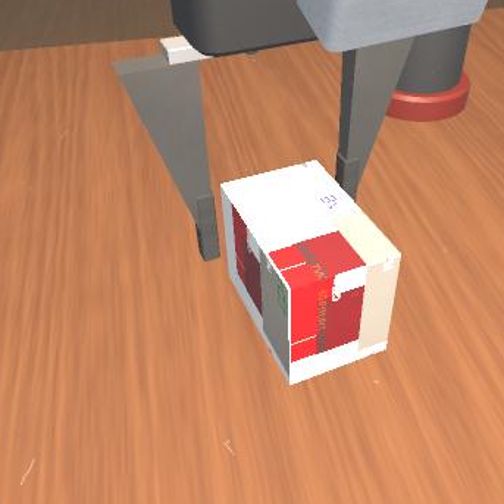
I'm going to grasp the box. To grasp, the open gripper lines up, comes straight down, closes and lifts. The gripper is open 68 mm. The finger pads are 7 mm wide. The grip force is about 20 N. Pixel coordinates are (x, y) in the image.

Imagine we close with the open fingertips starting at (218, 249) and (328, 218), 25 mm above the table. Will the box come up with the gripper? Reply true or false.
true
